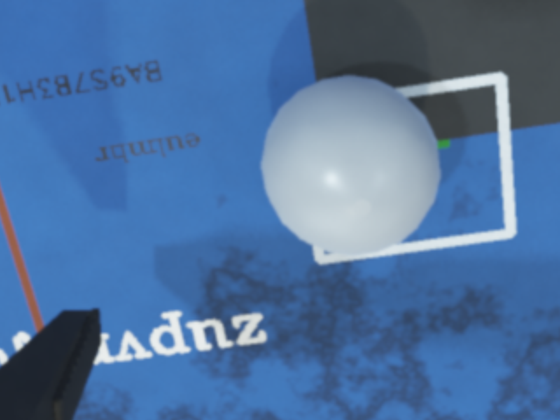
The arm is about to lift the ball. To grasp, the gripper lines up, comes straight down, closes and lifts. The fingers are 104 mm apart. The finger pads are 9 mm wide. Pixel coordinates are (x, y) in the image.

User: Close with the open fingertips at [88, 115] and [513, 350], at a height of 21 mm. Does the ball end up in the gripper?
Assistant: No
